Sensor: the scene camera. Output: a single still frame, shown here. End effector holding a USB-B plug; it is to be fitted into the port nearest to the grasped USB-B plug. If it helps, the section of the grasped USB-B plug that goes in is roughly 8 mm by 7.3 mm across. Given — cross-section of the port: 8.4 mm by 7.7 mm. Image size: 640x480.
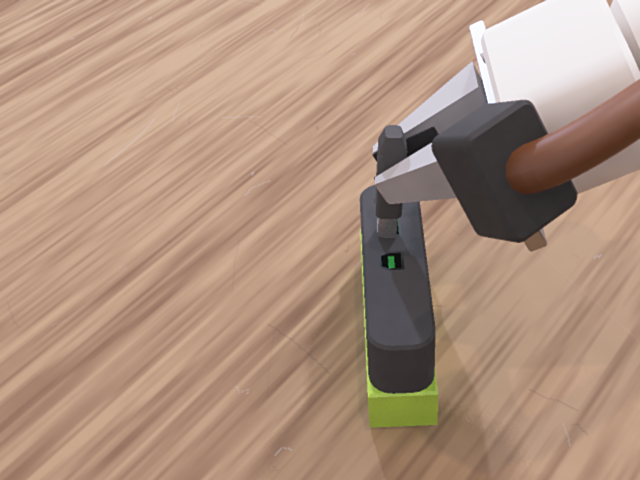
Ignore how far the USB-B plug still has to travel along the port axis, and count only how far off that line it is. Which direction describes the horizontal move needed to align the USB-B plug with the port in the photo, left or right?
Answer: Right
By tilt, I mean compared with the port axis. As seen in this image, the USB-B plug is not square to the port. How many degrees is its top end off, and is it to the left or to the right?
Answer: 4 degrees, to the right
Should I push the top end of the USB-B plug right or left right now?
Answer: Left
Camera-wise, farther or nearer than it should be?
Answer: Nearer
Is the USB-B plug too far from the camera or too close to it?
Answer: Too close to the camera, by 3 mm.
